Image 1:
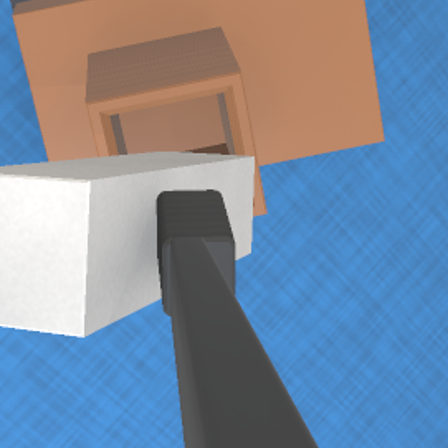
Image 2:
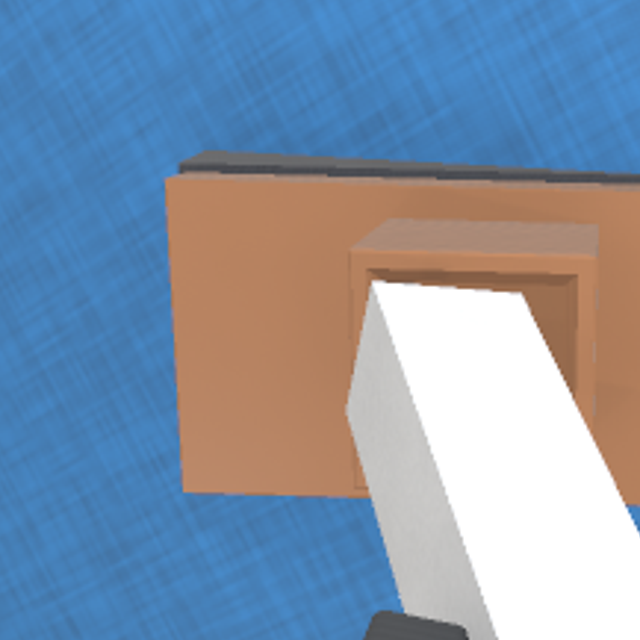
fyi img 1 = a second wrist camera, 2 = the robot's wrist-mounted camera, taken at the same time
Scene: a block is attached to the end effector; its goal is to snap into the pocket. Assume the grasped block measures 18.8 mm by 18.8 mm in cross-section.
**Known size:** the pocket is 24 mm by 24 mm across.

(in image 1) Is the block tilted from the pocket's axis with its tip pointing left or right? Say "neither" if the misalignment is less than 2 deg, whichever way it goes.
Right
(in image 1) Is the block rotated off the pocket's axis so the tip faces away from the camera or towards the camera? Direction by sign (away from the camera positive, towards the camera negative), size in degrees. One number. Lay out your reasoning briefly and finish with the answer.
Tip at (207, 200)
50 mm back along its center line: (112, 226)
If it were straight, that would be at (239, 335)
The difference has a component of 112.1 px towards the camera
At about 5.9 px/mm, that's 112.1 / 5.9 = 19.0 mm
Its rear end leans asin(19.0 / 50) = 22° that way, so its tip points away from the camera
Final answer: 22
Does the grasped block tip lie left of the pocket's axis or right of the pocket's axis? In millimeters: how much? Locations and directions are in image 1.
Right, 4.0 mm
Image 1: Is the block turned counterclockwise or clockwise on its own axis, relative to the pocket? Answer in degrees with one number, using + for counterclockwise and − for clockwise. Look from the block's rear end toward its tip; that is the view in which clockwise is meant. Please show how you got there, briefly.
Across its tip, its midline runs from (205, 248) to (208, 153)
Matched to the pocket, that would run from (213, 248) to (200, 153)
So it's rolled about 11° clockwise
Final answer: -11
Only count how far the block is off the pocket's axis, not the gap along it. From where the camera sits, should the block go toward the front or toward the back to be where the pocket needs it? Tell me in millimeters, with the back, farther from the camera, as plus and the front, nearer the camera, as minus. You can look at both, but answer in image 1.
-5.4 mm
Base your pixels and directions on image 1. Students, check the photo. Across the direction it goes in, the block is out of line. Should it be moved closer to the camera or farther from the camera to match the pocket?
Closer
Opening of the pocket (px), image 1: (178, 160)
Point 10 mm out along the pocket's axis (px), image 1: (181, 178)
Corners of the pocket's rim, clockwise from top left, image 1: (109, 118), (224, 94), (244, 200), (133, 222)
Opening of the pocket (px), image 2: (472, 375)
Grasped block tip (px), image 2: (432, 351)
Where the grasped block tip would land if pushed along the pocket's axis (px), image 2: (441, 335)
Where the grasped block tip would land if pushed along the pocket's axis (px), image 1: (201, 179)
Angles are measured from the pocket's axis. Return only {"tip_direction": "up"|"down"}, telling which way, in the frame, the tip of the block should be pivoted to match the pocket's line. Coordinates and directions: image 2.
{"tip_direction": "down"}
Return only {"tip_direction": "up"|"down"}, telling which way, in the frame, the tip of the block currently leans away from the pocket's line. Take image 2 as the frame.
{"tip_direction": "up"}
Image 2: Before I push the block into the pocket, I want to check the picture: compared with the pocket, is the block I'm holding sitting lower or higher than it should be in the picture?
higher
